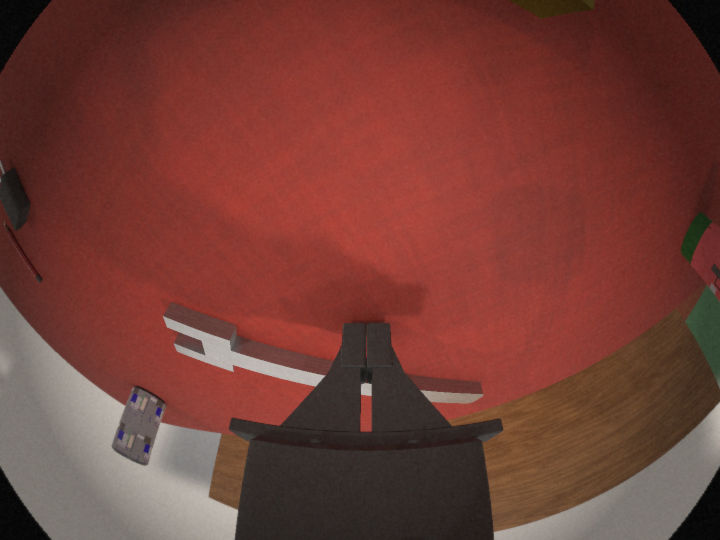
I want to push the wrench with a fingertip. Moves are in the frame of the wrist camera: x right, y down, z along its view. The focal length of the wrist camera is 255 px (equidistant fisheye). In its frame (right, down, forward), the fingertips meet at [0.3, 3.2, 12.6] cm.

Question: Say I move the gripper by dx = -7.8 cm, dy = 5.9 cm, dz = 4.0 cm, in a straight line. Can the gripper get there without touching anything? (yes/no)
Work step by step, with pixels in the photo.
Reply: Path of the gripper's tip: [366, 333] to [260, 392]
Height above the table: 0.4 cm to 1.3 cm
After 3.4 cm, a finger hits the wrench at [305, 371].
Answer: no

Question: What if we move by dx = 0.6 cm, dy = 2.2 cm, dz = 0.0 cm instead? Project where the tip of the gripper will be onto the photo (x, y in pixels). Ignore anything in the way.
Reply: [377, 372]

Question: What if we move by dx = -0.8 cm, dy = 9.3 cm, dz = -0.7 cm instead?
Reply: [351, 476]
